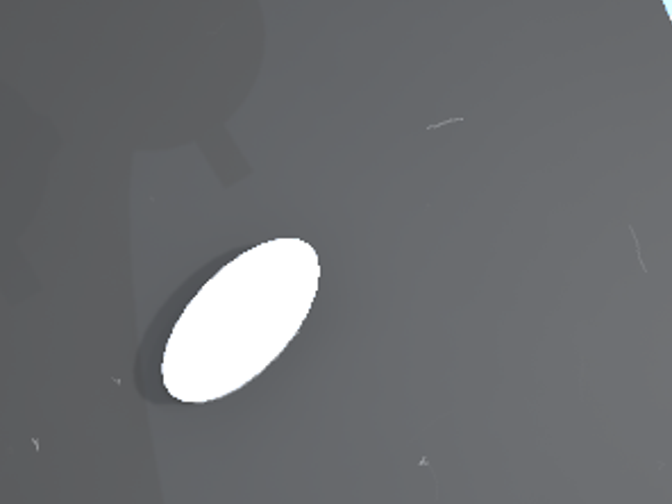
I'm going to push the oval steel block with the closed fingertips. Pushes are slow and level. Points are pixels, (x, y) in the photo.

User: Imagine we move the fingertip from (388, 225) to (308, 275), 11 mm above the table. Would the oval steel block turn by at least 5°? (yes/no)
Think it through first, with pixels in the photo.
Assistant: In the photo, it goes mostly left.
The center of mass is at (241, 321).
The push's line passes through the center of mass.
Pushing left, through the center of mass, slides it with almost no turn.
Answer: no
